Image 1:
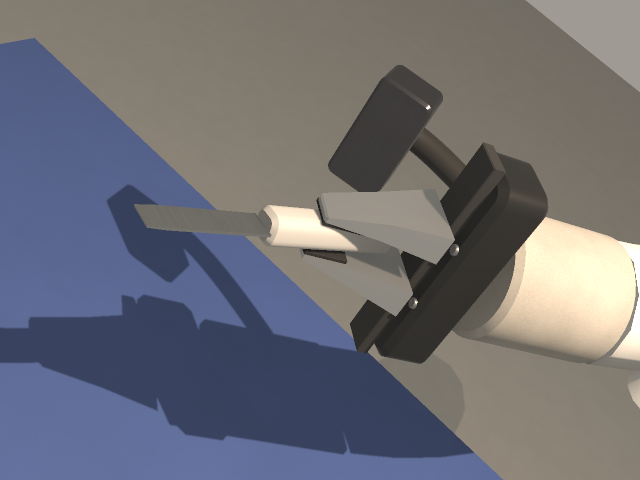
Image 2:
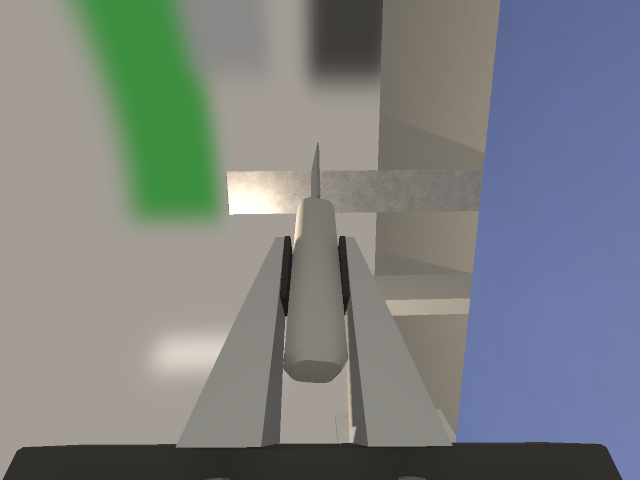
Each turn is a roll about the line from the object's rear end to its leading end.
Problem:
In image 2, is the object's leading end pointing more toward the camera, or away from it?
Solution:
Away

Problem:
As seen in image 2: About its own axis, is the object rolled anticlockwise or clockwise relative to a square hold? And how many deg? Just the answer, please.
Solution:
Clockwise, 11 deg
